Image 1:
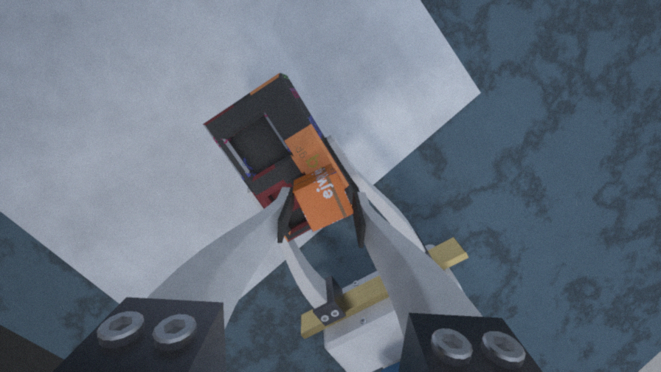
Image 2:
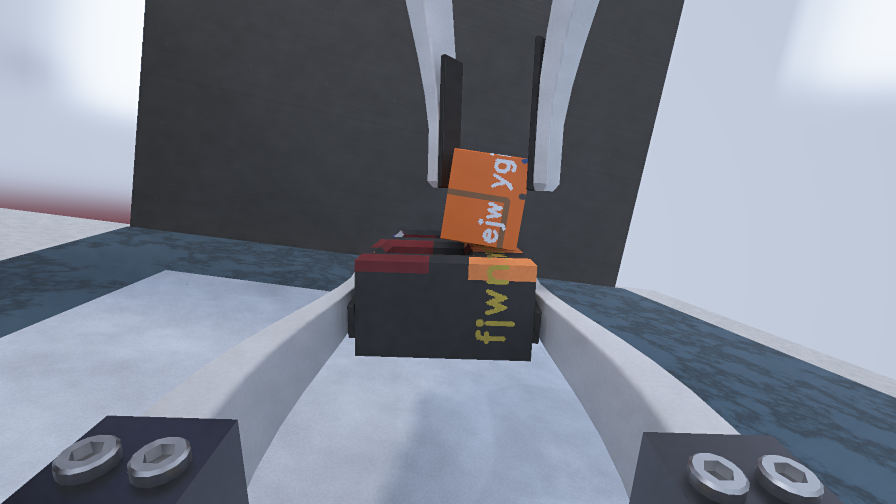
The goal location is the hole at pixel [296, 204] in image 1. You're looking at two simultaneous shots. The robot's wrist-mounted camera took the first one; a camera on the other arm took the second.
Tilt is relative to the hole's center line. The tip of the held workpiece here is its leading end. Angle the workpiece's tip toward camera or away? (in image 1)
toward

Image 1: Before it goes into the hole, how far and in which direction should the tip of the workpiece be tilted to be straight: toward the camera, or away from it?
6° toward the camera

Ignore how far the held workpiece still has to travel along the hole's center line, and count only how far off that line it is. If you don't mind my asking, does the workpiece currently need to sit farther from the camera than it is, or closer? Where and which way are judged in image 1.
farther

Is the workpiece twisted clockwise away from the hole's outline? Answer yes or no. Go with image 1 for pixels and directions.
Yes

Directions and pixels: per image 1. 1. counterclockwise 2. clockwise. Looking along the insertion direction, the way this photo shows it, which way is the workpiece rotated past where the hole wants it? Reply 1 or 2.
2

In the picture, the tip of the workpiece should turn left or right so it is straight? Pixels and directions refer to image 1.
right

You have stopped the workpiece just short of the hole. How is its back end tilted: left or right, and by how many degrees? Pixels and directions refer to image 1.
Right, 5°

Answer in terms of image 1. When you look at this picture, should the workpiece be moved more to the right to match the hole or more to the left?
left

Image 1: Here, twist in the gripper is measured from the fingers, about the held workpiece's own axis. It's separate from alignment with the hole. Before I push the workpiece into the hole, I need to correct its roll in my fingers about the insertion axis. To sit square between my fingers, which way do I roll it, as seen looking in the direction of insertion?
Clockwise
